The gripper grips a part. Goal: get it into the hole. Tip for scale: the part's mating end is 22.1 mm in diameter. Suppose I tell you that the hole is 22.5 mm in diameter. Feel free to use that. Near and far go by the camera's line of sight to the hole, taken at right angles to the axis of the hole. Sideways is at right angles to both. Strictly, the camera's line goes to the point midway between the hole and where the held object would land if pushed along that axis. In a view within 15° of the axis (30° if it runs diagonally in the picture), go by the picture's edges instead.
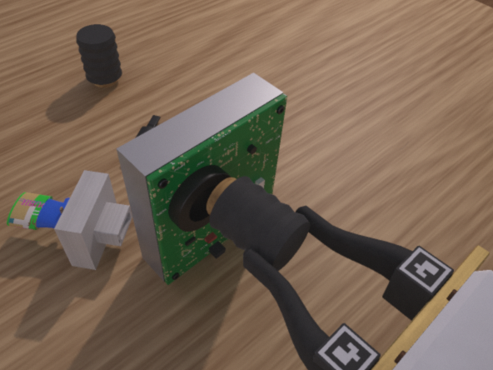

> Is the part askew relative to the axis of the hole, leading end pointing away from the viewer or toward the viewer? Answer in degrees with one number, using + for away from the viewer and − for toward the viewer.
-3
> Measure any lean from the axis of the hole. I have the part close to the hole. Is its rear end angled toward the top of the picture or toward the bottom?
Top
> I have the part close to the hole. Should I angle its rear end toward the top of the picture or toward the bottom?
Bottom
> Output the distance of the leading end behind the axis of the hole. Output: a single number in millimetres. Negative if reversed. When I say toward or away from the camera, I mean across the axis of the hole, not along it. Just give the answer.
1.1
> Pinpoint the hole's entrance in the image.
(206, 203)
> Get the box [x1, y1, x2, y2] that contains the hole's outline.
[189, 185, 223, 221]
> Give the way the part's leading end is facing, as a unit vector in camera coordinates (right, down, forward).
[-0.74, -0.53, 0.41]
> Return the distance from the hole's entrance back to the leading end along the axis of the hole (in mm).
2.4 mm
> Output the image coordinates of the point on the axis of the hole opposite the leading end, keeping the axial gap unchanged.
(209, 206)
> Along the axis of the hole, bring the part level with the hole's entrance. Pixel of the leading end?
(217, 192)
